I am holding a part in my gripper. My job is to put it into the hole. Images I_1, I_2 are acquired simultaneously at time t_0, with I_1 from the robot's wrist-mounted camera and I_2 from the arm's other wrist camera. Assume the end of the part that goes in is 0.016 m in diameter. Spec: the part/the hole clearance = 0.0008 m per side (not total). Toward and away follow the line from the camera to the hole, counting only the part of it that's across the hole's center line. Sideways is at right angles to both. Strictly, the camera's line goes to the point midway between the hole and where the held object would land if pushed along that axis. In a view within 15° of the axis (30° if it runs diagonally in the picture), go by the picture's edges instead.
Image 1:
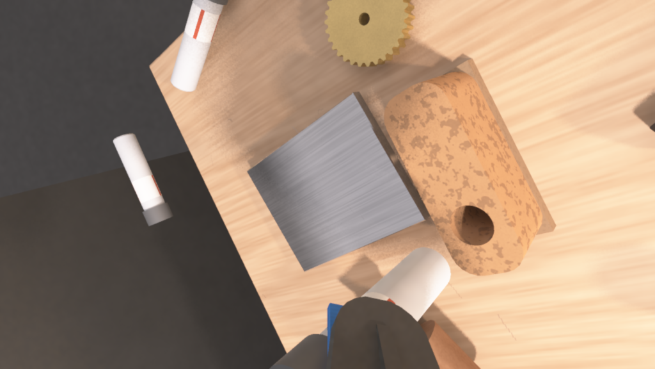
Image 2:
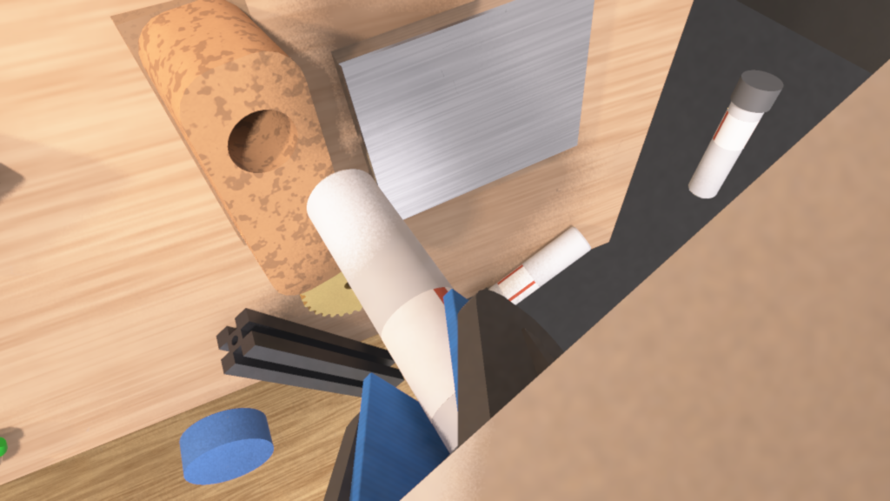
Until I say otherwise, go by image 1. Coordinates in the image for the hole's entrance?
[471, 225]

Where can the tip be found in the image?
[429, 267]

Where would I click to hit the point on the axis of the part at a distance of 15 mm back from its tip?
[410, 286]

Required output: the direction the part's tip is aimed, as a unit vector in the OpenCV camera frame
[0.60, -0.25, 0.76]

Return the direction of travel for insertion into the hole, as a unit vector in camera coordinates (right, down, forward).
[0.62, -0.33, 0.71]

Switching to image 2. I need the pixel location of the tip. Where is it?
[340, 196]

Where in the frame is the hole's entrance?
[263, 142]

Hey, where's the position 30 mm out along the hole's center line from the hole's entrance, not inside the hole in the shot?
[318, 212]

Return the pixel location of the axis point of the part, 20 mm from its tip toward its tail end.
[382, 260]

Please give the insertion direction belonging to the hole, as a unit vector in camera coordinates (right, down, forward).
[-0.58, -0.61, 0.53]

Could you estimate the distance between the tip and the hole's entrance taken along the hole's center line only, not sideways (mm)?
30

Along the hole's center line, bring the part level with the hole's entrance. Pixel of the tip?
[283, 129]

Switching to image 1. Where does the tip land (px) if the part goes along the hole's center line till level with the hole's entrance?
[460, 231]

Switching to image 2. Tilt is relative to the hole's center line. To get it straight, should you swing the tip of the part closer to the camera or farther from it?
farther

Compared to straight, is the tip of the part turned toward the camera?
Yes

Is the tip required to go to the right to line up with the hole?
no

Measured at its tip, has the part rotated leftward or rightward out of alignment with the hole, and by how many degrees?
Rightward, 5°

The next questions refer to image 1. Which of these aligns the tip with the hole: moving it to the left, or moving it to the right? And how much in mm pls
2 mm right

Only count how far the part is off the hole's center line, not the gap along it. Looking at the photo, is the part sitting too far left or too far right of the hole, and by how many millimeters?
Too far left, 2 mm
